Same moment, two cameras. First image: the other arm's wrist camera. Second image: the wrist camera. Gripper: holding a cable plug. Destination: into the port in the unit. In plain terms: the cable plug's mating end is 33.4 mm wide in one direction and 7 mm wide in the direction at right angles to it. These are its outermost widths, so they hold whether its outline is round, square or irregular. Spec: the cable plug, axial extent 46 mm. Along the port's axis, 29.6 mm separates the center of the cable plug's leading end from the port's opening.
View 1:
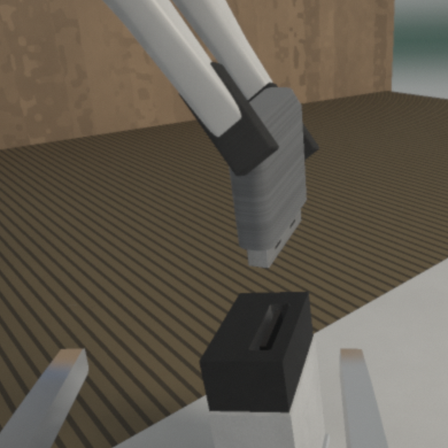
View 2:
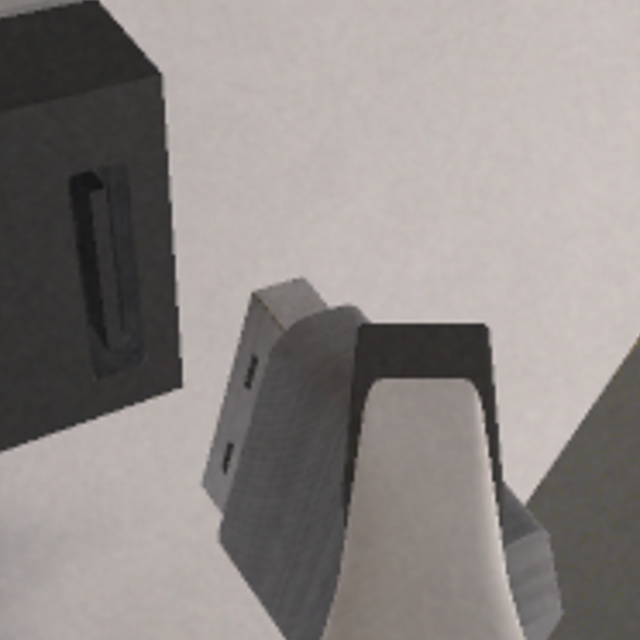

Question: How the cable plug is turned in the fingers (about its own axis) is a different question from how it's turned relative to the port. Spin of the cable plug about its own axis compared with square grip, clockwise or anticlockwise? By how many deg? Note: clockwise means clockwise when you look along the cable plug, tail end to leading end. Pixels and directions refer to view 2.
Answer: 4 degrees clockwise
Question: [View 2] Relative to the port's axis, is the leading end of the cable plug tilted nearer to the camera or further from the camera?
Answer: Nearer
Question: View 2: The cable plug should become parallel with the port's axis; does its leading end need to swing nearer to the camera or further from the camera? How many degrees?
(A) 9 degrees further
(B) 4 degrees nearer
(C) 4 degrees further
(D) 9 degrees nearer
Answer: A
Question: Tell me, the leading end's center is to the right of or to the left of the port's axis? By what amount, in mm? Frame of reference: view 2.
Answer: 6 mm right
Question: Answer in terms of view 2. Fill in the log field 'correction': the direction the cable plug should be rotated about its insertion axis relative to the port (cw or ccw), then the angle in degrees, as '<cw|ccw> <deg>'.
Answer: ccw 9
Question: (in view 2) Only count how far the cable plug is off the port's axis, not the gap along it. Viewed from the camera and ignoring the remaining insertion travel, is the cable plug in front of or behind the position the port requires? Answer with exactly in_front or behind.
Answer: in_front
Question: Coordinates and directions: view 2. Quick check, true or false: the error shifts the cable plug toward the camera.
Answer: True
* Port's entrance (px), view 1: (270, 325)
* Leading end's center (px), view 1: (276, 242)
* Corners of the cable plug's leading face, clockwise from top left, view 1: (283, 218), (301, 220), (268, 268), (248, 266)
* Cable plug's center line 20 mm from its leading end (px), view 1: (271, 186)
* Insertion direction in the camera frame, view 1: [0.10, 0.88, 0.46]
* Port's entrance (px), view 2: (109, 277)
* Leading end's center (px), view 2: (248, 386)
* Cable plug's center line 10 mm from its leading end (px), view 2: (295, 447)
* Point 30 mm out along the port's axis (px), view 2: (212, 425)
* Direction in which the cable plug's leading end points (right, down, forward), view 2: [-0.58, -0.69, 0.44]
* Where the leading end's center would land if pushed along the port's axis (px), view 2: (143, 243)
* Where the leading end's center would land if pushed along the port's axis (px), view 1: (286, 320)
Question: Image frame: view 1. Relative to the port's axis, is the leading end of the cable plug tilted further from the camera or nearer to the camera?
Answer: Further
